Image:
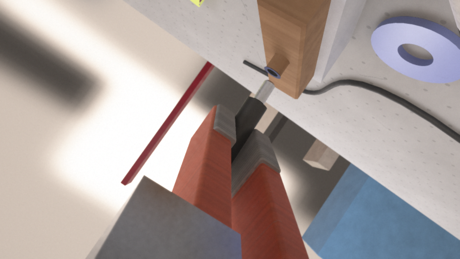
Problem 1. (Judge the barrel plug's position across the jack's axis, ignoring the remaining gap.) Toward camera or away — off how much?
8.4 mm toward the camera.
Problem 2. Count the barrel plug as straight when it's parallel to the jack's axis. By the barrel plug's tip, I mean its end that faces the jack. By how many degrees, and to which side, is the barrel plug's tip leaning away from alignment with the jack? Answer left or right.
2 degrees, left
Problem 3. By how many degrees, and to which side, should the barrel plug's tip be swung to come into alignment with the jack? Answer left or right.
2 degrees, right
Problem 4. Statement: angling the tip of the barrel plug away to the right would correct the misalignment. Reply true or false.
true
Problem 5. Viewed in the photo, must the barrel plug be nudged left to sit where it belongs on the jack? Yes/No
Yes
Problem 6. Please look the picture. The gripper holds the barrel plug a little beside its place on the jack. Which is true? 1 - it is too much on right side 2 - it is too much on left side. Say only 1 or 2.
1
